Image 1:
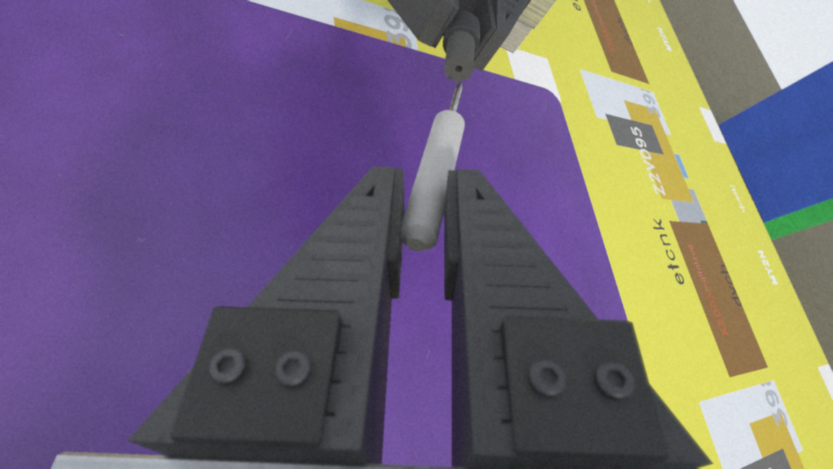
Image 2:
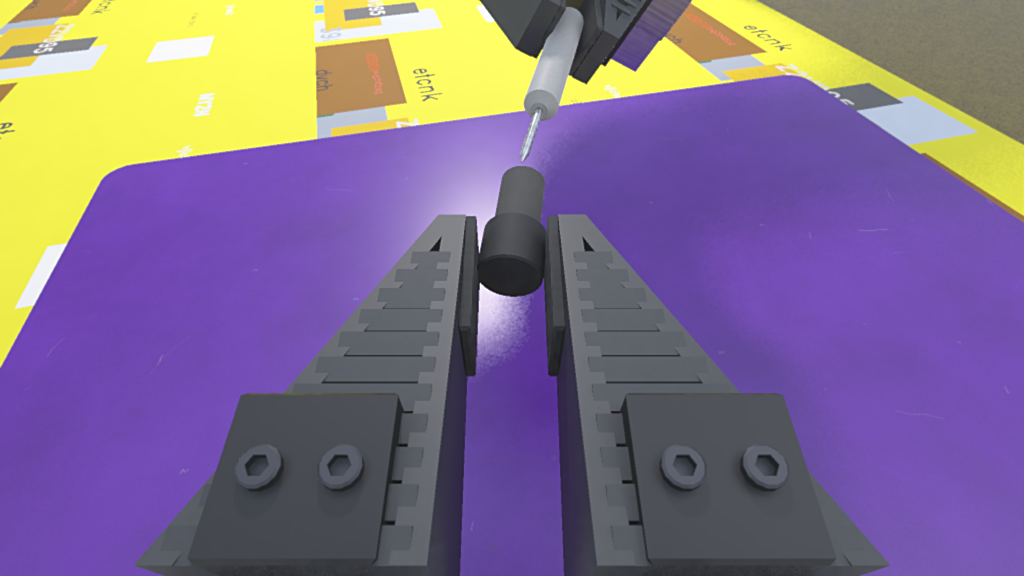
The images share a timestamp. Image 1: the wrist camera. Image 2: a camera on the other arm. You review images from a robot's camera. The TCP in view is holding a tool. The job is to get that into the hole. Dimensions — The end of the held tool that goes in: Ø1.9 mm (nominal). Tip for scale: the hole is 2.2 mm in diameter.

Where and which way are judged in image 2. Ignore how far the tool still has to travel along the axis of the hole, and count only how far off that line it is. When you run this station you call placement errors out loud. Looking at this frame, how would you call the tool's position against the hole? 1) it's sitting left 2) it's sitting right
1
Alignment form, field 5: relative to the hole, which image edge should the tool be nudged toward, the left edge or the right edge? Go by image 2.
Right edge
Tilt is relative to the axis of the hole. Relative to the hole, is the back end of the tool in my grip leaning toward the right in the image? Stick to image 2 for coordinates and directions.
Yes
